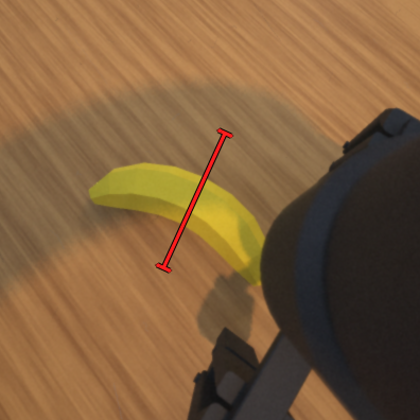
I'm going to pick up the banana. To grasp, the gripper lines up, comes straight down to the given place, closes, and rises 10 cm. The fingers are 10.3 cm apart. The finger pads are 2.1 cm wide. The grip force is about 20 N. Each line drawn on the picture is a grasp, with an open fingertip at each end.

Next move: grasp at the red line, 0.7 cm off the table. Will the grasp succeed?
Yes.
